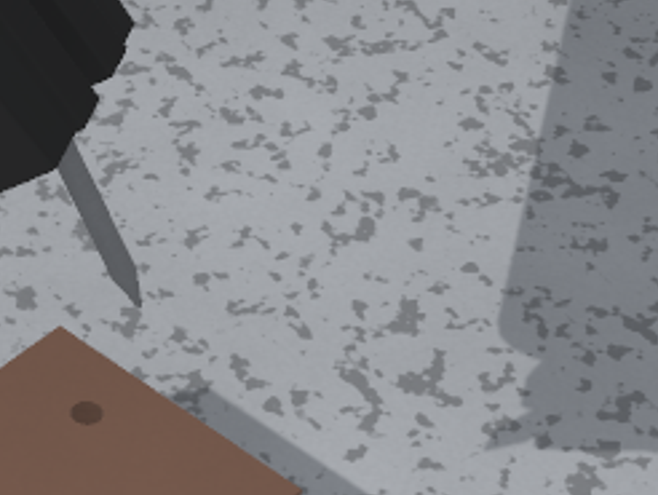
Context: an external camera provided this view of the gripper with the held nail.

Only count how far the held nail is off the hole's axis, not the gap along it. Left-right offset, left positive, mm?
-5.3 mm

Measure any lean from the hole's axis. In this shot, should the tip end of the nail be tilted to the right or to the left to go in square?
It should be tilted to the left.

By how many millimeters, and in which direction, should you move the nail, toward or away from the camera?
1.7 mm away from the camera

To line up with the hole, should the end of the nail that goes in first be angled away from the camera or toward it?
away
